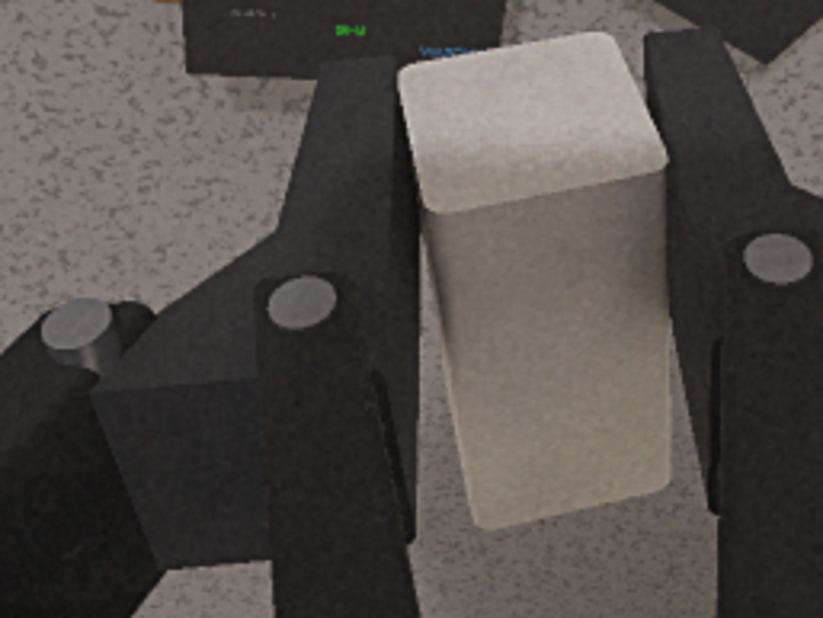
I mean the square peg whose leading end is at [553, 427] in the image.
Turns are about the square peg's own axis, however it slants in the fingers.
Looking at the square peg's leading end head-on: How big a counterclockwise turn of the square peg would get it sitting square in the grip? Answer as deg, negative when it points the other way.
9
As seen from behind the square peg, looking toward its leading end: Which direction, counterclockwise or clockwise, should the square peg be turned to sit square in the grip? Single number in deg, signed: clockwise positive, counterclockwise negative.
9
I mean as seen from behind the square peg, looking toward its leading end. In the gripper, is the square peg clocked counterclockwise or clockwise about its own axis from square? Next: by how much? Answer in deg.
9 deg counterclockwise
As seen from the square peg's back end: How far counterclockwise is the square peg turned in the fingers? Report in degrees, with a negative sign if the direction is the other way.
9
